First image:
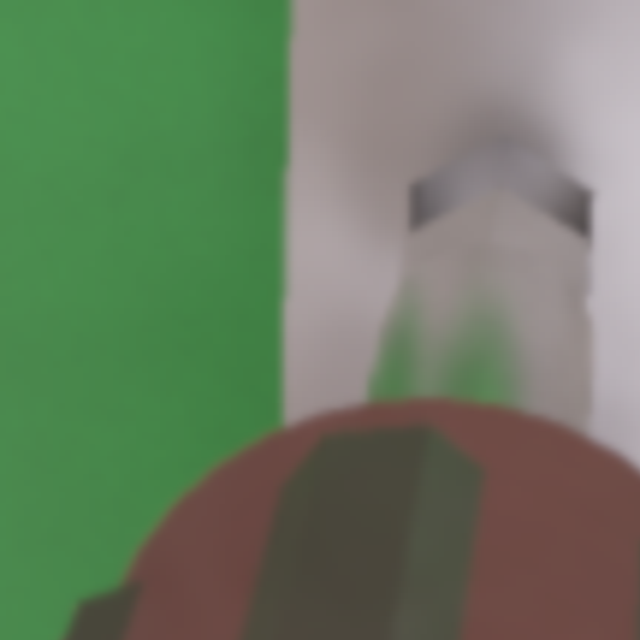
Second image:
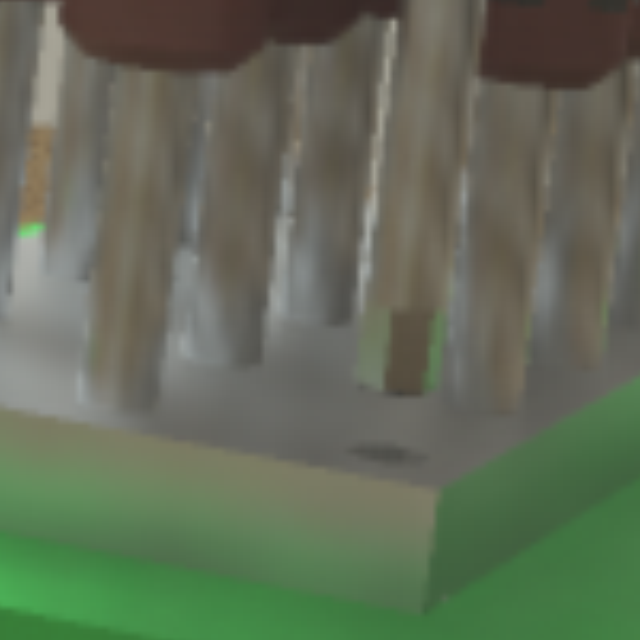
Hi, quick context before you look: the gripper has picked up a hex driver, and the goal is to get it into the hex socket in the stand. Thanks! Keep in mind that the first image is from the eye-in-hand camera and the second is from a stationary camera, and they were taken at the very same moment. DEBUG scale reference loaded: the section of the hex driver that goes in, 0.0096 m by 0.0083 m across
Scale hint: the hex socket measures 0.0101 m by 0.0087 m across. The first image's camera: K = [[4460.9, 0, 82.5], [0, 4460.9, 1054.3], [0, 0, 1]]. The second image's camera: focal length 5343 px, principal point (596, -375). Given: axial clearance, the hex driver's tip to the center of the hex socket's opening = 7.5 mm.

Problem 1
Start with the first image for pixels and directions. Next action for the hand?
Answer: It's lined up and straight, so push it straight in.
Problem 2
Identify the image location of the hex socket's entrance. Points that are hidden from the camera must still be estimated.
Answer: (499, 239)
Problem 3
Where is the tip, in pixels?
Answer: (496, 285)
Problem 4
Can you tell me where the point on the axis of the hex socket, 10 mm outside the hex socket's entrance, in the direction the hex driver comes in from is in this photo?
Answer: (490, 300)
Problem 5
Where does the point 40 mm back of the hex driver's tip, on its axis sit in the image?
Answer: (450, 582)
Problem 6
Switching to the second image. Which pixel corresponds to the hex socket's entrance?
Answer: (389, 454)
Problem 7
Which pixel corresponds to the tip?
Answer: (395, 388)
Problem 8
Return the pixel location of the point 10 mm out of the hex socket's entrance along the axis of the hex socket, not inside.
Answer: (399, 367)
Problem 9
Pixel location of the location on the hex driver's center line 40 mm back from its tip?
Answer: (438, 40)
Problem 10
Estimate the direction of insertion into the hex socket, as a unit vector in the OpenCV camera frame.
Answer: [-0.12, 0.99, 0.06]
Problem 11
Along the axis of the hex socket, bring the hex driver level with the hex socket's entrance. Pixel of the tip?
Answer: (387, 454)
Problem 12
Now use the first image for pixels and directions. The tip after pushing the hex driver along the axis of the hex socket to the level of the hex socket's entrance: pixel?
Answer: (503, 240)
